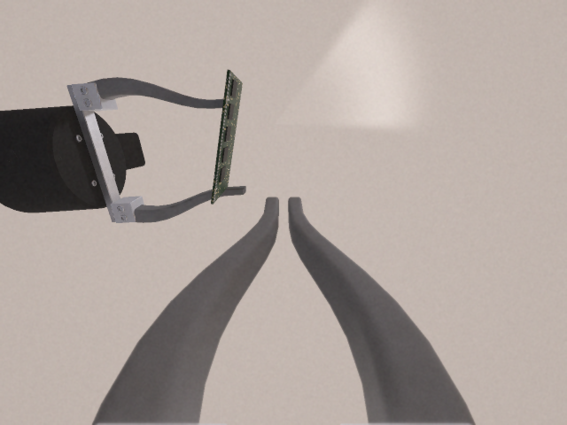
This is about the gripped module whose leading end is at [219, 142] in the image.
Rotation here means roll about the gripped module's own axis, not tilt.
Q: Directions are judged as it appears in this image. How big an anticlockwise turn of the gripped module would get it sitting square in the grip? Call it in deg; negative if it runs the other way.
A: 15.7
